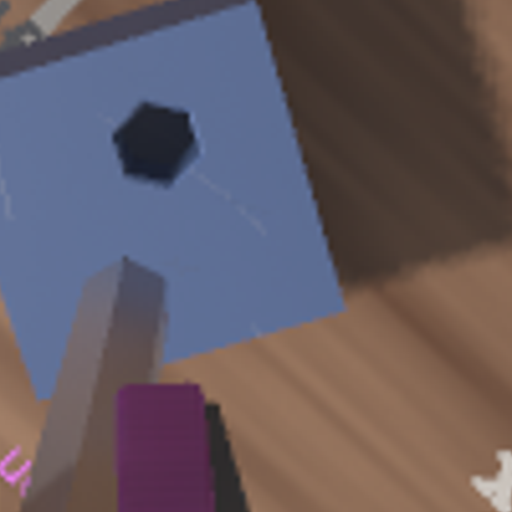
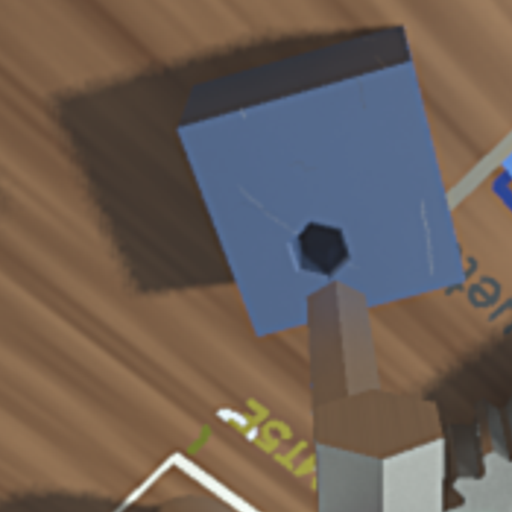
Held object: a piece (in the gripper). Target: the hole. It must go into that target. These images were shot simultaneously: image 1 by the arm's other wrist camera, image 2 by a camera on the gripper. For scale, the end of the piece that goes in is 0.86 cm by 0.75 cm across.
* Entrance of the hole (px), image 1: [158, 144]
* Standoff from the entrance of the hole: 36.8 mm

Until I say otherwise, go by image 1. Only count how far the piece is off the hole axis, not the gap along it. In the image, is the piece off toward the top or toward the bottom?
Bottom

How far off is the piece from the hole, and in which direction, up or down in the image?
7.4 mm down
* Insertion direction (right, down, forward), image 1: [-0.02, -0.33, 0.95]
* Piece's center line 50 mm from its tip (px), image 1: [84, 497]
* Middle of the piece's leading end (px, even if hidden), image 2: [336, 309]

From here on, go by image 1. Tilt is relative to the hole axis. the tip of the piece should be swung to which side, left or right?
left

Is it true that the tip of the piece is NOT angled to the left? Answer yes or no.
yes
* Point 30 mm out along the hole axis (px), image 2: [315, 337]
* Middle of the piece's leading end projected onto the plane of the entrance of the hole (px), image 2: [336, 205]
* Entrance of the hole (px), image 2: [318, 250]

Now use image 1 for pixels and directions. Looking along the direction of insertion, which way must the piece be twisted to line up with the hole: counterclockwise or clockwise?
counterclockwise

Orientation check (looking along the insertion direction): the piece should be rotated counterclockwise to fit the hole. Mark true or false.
True
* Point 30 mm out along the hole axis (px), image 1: [157, 205]
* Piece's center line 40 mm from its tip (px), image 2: [353, 478]
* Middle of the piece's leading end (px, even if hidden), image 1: [127, 300]
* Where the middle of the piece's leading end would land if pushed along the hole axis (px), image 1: [132, 212]

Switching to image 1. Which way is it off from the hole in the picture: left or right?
Left
